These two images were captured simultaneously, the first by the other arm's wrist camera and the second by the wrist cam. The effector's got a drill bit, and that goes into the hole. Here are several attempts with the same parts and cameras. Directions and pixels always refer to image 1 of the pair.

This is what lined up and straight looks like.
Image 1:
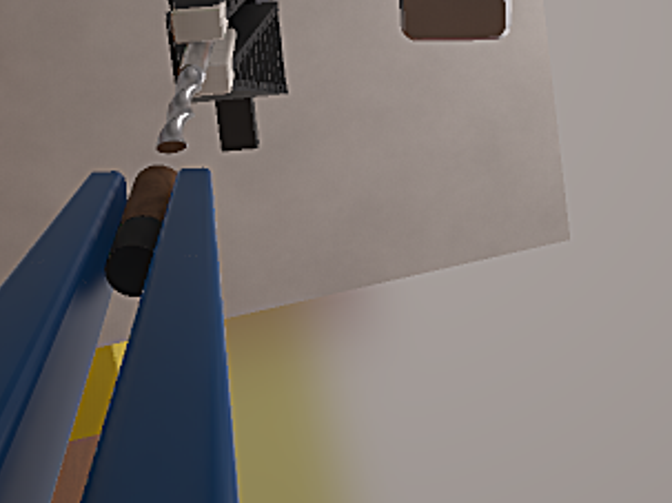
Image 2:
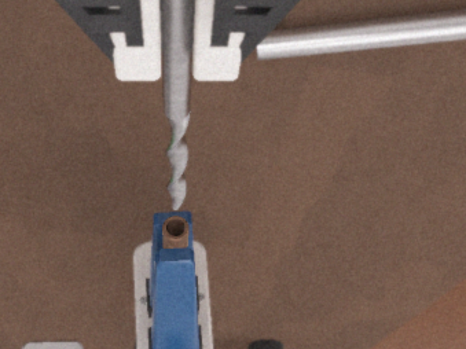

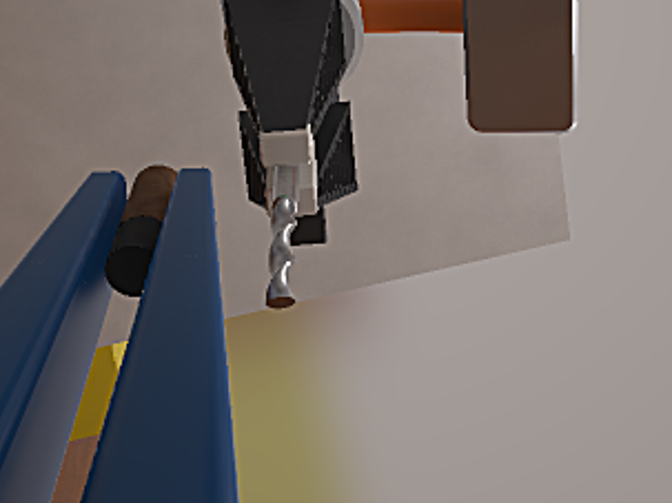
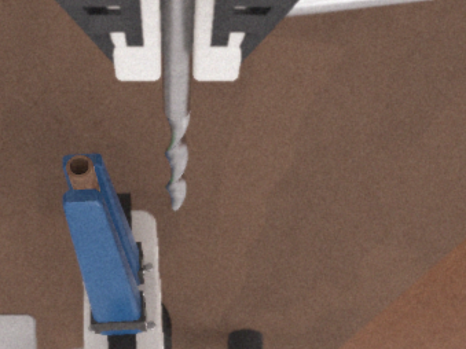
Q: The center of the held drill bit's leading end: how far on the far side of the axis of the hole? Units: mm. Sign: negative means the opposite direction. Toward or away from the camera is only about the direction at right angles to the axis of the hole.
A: 24.3
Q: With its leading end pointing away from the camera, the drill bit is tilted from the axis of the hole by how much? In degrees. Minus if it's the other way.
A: 0
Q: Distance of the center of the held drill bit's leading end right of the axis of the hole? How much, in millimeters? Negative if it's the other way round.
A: 23.3
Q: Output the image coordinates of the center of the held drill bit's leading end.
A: (280, 302)
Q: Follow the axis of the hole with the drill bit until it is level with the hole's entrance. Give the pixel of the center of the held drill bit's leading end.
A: (279, 331)
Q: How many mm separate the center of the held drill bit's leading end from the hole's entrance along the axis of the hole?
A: 8.3 mm

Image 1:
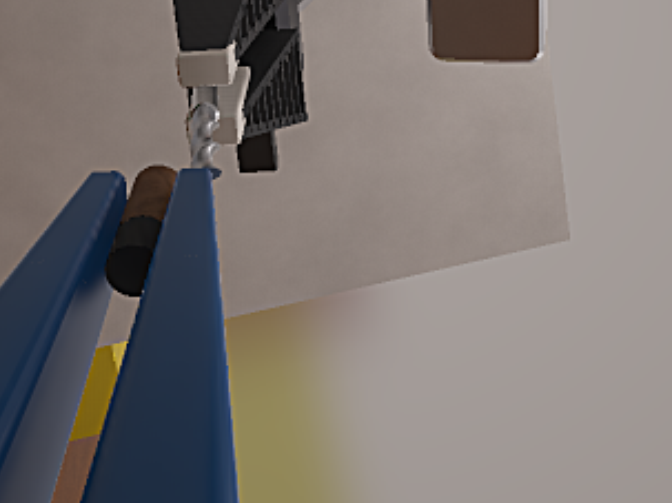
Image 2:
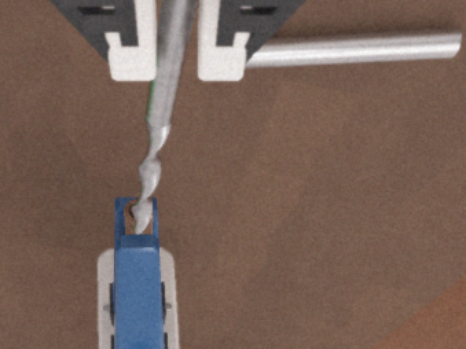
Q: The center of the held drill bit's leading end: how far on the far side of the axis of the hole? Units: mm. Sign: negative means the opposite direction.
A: -2.2
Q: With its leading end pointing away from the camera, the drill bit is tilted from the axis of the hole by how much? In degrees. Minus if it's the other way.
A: -8
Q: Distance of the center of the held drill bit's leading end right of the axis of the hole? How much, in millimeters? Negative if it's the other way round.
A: 6.8
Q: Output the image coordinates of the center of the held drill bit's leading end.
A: (205, 174)
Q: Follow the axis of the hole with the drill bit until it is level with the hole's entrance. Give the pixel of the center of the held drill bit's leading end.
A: (203, 184)
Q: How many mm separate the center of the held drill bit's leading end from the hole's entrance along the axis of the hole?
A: 3.6 mm
